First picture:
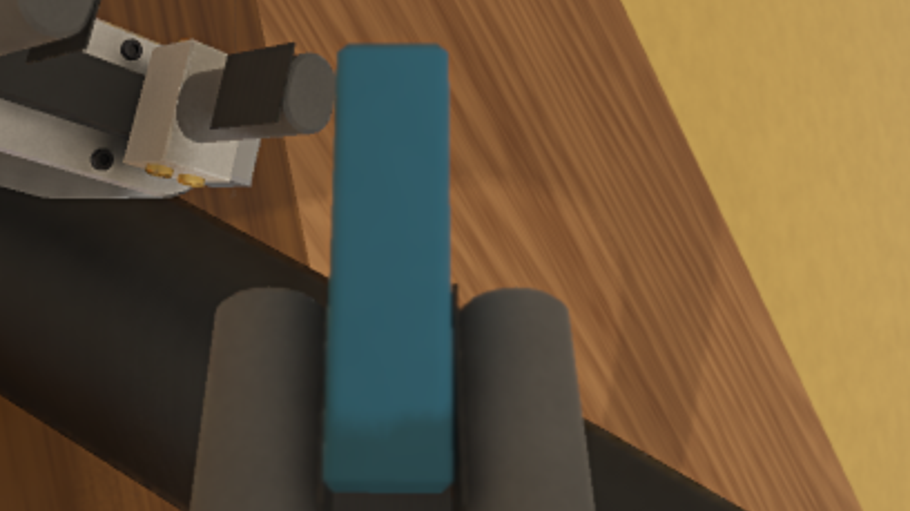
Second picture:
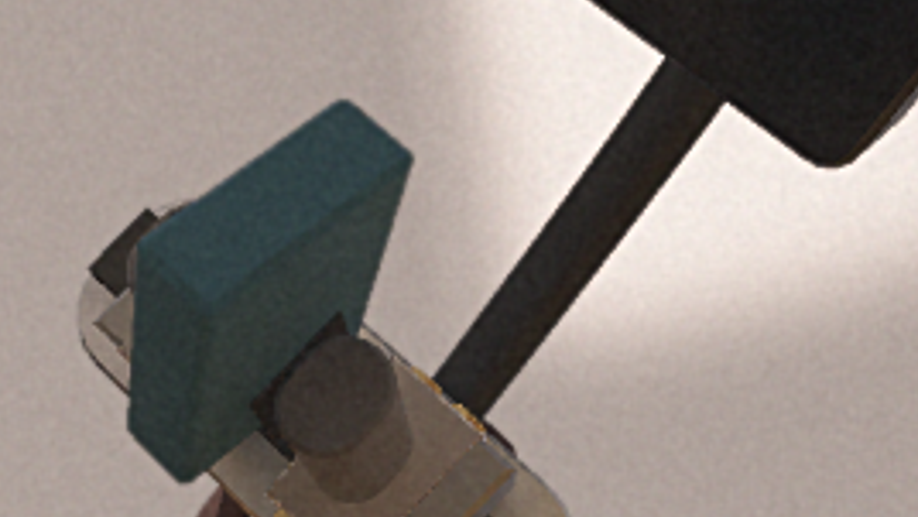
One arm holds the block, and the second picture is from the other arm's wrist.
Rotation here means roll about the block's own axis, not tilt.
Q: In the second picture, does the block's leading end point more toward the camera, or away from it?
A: Toward
